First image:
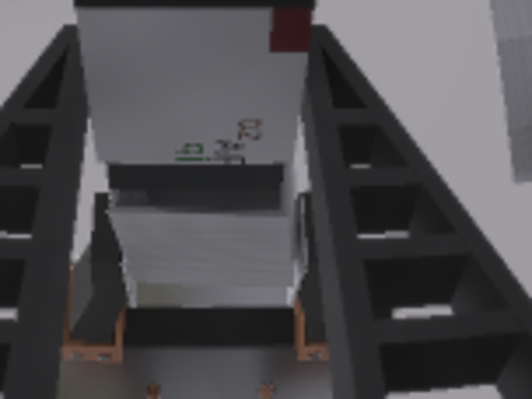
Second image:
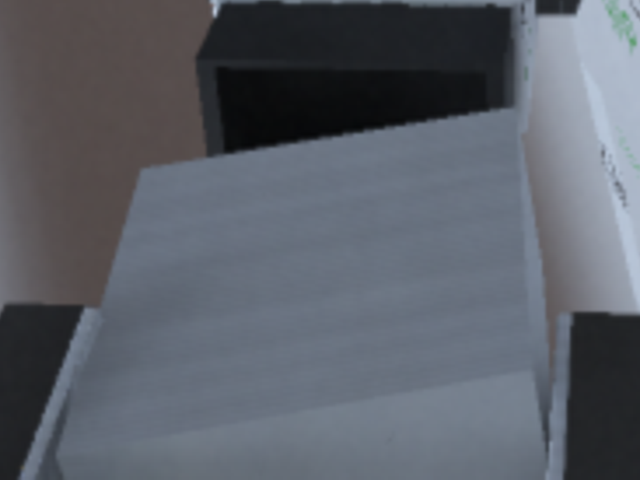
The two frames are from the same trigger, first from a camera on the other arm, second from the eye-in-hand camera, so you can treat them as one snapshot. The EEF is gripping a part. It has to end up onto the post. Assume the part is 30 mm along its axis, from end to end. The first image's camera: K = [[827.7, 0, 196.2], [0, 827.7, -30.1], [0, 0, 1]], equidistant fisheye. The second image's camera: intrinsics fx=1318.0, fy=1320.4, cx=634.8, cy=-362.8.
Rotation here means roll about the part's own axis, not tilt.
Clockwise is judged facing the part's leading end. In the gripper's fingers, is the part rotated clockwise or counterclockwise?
clockwise
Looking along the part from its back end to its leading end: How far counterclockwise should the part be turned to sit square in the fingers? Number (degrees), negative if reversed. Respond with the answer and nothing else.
-7
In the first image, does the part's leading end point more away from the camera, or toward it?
toward
